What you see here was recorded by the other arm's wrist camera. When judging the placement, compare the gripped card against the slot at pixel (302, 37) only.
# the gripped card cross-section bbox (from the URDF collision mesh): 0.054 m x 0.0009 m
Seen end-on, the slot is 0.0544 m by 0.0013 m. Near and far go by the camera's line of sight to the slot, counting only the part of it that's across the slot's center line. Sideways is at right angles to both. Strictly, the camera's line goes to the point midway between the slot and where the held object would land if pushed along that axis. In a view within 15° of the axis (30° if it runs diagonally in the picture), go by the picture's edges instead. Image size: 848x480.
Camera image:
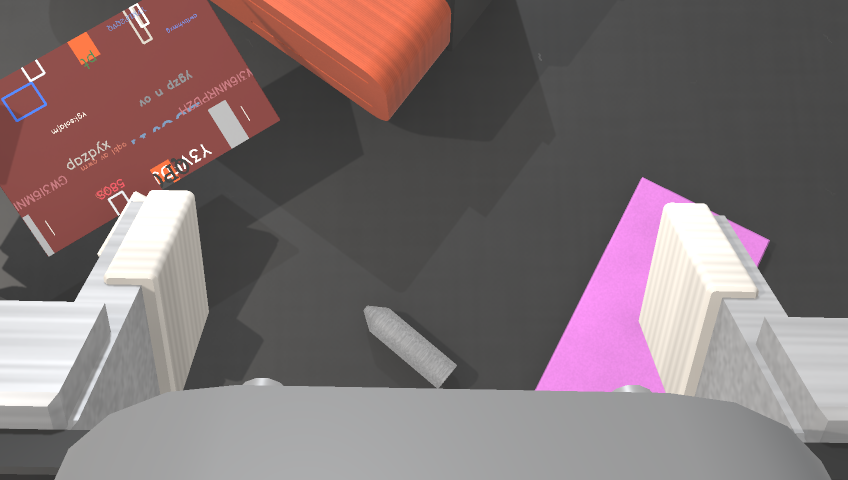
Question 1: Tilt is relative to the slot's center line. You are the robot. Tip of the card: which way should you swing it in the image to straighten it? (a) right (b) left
b
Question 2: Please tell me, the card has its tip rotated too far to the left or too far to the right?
Too far to the right.
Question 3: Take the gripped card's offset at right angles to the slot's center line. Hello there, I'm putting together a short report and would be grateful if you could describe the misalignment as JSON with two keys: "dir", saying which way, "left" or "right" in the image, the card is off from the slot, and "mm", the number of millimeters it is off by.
{"dir": "left", "mm": 13.8}
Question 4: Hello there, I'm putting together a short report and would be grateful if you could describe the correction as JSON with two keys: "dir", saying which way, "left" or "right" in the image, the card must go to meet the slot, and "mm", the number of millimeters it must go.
{"dir": "right", "mm": 13.8}
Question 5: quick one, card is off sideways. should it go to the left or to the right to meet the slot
to the right
